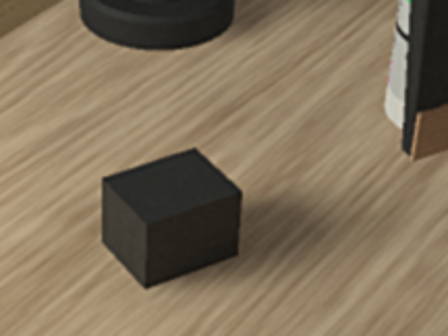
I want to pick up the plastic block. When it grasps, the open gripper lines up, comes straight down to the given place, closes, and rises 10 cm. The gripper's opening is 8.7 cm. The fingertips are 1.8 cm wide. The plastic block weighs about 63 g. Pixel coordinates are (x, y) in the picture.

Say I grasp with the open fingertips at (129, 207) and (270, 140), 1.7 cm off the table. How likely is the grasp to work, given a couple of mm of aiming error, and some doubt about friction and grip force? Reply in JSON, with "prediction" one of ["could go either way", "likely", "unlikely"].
{"prediction": "unlikely"}
